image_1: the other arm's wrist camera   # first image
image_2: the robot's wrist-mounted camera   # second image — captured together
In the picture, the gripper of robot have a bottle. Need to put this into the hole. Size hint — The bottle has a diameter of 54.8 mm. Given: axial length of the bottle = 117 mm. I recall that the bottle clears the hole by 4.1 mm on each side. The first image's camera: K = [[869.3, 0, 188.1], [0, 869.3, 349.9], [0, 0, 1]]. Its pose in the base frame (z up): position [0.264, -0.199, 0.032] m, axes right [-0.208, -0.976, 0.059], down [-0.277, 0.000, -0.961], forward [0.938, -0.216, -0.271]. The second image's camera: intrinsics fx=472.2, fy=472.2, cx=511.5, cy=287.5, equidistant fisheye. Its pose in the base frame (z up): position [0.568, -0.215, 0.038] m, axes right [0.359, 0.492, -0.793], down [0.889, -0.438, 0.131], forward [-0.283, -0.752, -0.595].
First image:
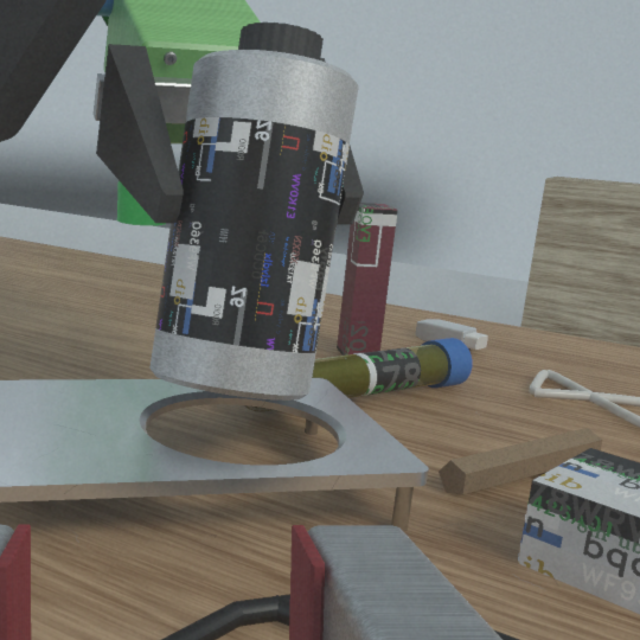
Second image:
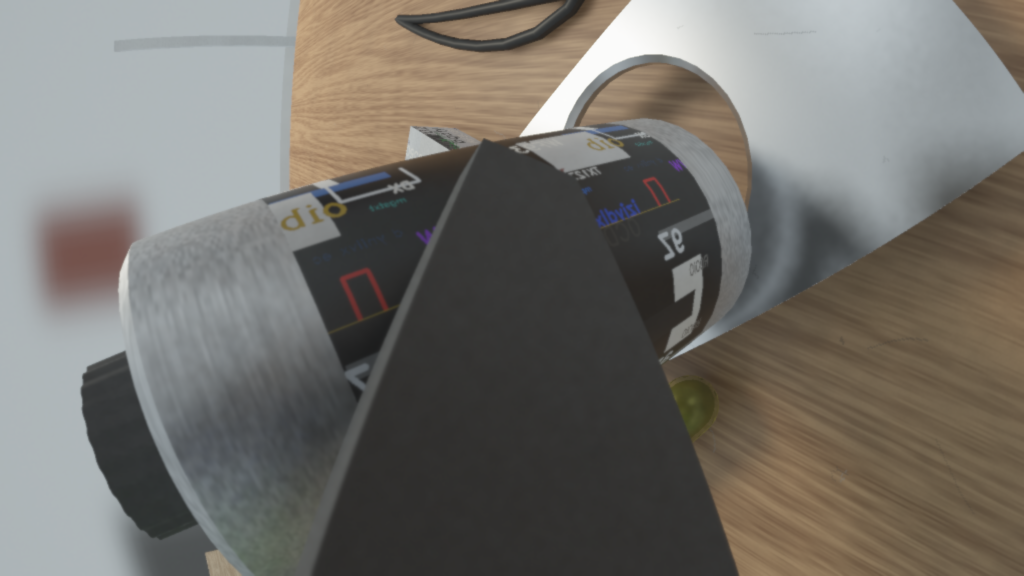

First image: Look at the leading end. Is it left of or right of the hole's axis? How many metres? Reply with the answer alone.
0.0056 m left
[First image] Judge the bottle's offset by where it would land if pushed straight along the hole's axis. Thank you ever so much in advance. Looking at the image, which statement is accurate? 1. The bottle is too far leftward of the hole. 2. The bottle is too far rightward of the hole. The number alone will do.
1
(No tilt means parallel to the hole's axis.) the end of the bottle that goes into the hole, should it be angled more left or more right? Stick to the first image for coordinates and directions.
right
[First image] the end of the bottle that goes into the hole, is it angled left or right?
left
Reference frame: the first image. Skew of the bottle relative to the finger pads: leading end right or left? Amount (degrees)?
9 deg left
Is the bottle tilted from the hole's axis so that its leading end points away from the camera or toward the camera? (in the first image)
toward
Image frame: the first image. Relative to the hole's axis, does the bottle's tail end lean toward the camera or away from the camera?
away
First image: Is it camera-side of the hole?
No.
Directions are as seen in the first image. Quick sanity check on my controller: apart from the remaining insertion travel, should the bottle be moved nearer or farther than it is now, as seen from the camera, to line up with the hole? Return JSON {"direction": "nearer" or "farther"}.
{"direction": "nearer"}
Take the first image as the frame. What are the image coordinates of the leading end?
[228, 385]
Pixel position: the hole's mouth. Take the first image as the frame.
[242, 423]
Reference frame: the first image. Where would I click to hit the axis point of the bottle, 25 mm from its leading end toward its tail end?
[239, 312]
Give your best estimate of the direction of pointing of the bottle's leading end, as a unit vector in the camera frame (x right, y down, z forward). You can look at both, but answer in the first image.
[-0.15, 0.99, 0.08]
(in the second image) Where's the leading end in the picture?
[654, 229]
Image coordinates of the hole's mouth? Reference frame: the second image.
[639, 173]
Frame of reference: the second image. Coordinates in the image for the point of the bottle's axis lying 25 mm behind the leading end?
[586, 258]
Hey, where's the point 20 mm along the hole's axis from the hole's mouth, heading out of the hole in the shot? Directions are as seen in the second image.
[589, 170]
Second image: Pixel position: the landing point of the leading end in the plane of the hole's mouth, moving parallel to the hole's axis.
[670, 228]
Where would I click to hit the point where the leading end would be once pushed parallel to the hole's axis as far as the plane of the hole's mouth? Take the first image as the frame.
[227, 405]
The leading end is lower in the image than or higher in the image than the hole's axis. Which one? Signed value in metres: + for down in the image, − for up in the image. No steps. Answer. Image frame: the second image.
0.0143
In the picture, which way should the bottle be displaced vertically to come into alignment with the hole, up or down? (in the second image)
Up
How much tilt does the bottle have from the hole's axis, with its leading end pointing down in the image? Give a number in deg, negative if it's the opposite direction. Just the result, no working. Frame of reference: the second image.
-12
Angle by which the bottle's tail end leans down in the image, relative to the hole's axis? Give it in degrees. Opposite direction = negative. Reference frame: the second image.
12
